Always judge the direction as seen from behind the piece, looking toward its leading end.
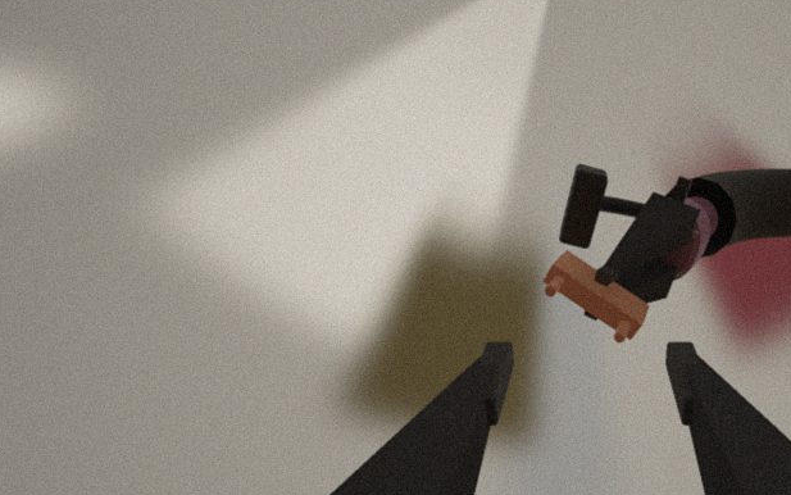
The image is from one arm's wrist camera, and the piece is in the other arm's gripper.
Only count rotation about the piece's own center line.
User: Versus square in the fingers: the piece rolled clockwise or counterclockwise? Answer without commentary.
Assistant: Counterclockwise

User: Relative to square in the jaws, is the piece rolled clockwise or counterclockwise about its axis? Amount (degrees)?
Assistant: Counterclockwise, 15°
